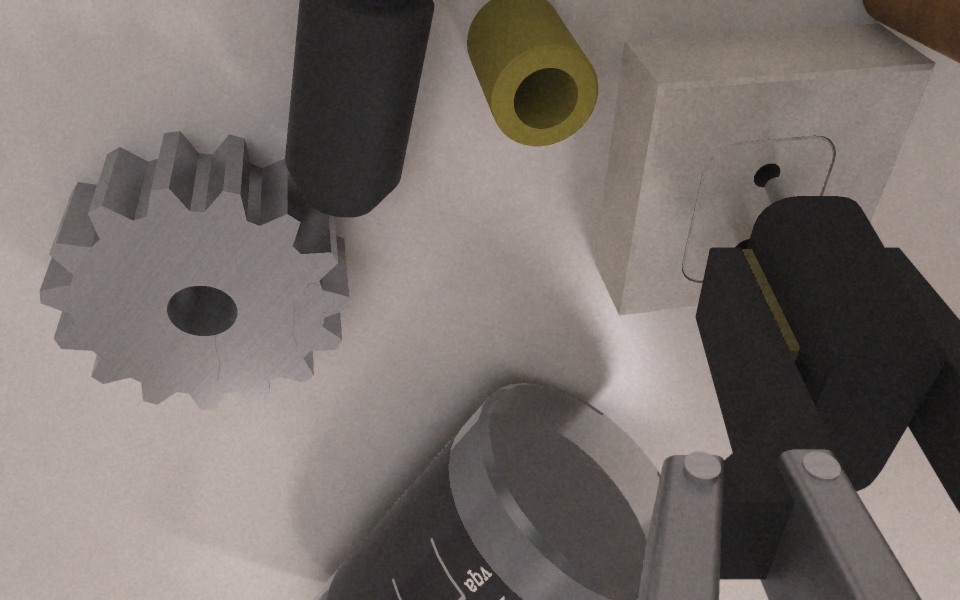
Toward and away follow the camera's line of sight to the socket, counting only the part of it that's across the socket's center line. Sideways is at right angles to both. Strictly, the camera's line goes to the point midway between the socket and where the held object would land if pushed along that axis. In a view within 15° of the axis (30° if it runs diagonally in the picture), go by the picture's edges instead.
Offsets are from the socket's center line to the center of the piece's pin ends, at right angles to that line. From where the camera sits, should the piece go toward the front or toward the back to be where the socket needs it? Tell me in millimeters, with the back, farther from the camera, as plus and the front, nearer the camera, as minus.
-0.9 mm
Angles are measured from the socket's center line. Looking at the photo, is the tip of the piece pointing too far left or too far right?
It's pointing too far right.
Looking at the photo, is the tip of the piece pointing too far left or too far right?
It's pointing too far right.
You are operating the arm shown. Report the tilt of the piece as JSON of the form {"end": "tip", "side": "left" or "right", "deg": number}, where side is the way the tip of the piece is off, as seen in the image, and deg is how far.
{"end": "tip", "side": "right", "deg": 9}
